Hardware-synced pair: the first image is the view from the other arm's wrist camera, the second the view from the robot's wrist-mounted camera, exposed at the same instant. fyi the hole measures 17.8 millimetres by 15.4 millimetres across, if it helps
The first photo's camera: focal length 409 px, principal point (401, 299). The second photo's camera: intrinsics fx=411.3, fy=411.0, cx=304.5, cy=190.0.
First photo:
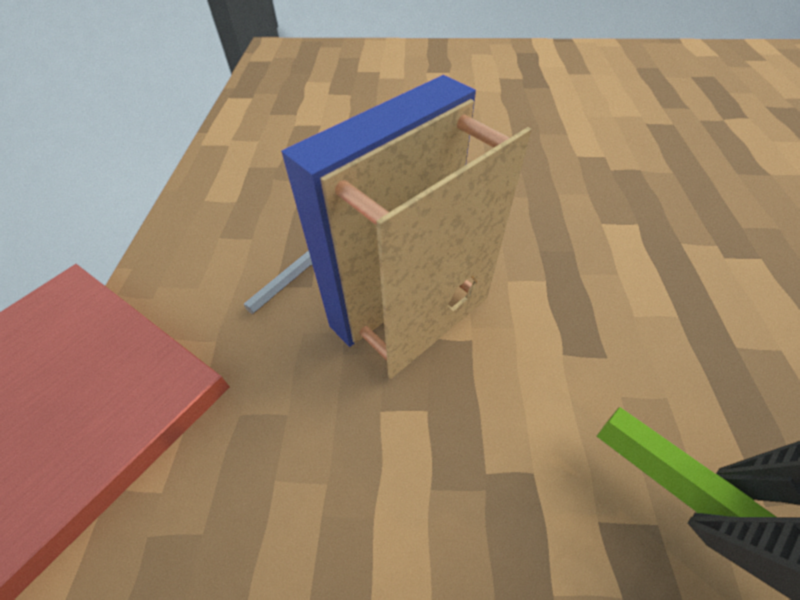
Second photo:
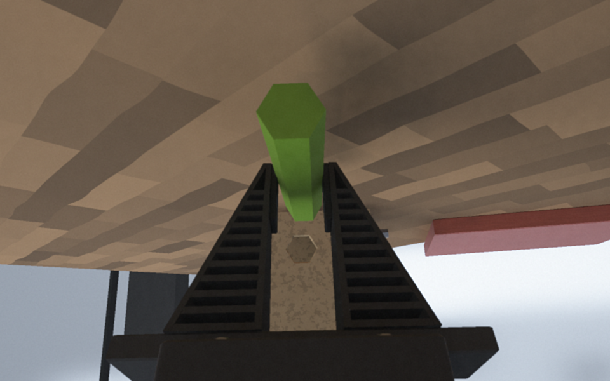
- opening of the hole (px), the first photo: (462, 293)
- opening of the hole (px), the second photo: (301, 248)
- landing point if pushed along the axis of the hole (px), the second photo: (303, 238)
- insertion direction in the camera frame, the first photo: [-0.68, -0.58, 0.45]
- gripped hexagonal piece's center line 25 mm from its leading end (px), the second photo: (301, 190)
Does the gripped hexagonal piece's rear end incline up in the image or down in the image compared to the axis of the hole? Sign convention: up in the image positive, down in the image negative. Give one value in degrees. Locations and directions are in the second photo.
-2
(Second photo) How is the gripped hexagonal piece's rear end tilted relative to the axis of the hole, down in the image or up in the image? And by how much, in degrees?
2° down
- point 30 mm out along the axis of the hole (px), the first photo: (519, 337)
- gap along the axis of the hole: 72.5 mm
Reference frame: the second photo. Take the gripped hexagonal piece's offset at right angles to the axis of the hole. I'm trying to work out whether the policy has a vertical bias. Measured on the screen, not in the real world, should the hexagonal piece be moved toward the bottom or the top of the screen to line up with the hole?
Bottom
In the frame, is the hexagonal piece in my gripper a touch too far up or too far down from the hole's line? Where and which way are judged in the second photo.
up
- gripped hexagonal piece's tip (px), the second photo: (303, 205)
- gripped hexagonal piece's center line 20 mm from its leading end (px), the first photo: (662, 462)
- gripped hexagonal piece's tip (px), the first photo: (607, 422)
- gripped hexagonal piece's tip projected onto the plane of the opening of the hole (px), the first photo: (459, 304)
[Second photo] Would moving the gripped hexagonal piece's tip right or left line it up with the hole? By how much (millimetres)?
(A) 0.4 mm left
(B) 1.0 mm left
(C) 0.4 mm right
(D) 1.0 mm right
B
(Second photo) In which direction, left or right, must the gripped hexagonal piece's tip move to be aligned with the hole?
left
